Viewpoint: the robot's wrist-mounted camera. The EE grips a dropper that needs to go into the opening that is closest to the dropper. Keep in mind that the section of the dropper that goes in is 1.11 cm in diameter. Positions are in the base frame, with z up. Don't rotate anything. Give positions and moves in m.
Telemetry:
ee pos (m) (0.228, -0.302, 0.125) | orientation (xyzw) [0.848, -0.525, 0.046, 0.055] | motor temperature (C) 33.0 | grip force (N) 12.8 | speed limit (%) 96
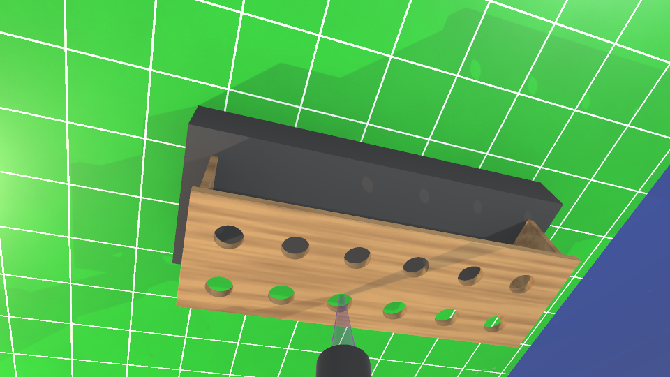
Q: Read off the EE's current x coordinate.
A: 0.228 m

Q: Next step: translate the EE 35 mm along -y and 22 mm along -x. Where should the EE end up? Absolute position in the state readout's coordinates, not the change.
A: (0.206, -0.337, 0.125)
